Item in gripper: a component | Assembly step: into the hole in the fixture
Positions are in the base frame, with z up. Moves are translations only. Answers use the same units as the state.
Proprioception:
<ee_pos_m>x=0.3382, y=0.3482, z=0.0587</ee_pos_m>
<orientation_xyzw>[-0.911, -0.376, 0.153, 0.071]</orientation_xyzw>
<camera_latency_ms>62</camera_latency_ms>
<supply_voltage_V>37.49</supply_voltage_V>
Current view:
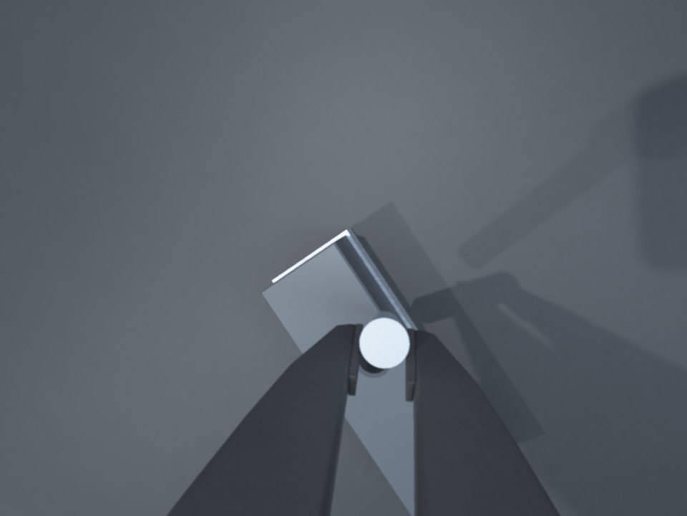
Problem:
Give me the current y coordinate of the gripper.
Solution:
0.3482
